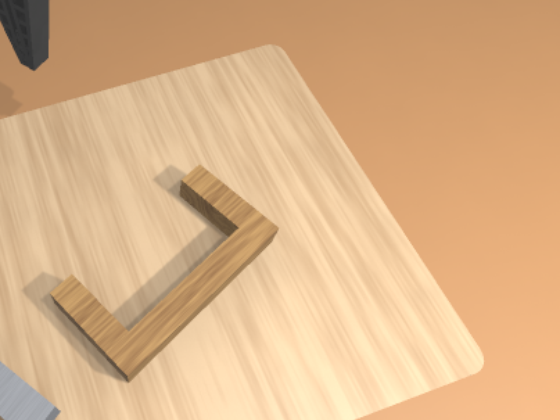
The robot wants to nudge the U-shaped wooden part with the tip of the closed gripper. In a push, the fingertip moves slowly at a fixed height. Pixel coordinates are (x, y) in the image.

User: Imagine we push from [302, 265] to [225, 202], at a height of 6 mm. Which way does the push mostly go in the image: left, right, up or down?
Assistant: left

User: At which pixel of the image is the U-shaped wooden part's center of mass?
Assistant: [178, 277]

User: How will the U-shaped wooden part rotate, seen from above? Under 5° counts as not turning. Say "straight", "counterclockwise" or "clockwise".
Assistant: counterclockwise
